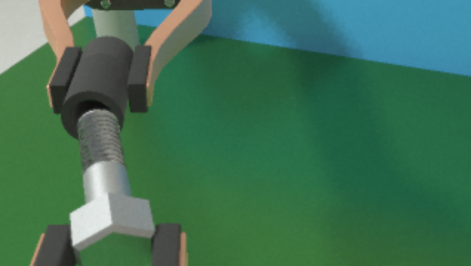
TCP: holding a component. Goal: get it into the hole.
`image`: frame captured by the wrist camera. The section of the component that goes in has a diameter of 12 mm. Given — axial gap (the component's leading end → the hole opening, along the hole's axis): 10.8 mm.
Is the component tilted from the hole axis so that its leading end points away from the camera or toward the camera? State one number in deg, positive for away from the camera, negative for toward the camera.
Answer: -6

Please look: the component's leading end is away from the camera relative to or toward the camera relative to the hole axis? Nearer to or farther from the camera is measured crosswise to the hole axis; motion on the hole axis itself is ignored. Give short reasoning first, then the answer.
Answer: Leading end at [97, 124], hole at [92, 118]
Gap along the axis ≈ 10.8 mm
Pushed straight in, it lands at [102, 104]
Its miss has a component of 16.1 px toward the camera
Scale that way ≈ 2.73 px/mm
Offset = 16.1 / 2.73 = 5.9 mm
Final answer: toward

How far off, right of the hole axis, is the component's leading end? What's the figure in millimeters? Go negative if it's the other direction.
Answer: 2.0

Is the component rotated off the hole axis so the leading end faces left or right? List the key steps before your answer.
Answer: Leading end at [97, 124]
30 mm back along its center line: [109, 203]
If it were straight, that would be at [79, 190]
The difference has a component of 32.5 px right
At about 4.06 px/mm, that's 32.5 / 4.06 = 8.0 mm
Its back end leans asin(8.0 / 30) = 15° that way, so its leading end points left
Final answer: left
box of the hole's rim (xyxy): [72, 101, 112, 135]
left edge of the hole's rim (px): [72, 113]
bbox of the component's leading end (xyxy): [77, 109, 117, 138]
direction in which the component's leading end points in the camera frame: [-0.20, -0.66, 0.72]
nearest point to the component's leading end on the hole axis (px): [86, 138]
